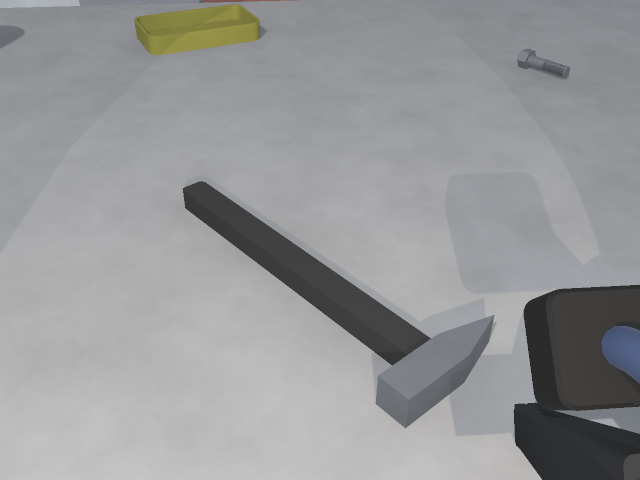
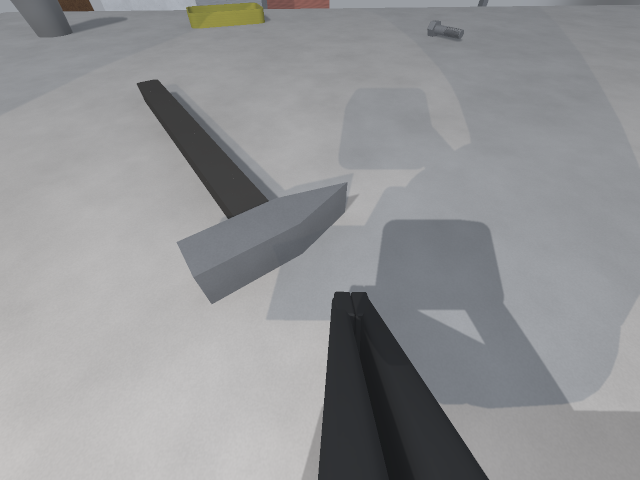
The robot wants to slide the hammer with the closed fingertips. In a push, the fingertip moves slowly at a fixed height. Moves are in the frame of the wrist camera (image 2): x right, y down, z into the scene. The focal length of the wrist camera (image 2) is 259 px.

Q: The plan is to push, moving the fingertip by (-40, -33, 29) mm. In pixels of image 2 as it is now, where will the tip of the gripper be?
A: (261, 231)

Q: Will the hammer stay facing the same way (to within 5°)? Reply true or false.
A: true

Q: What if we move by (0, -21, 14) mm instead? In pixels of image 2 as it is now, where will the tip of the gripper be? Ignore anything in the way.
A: (346, 257)
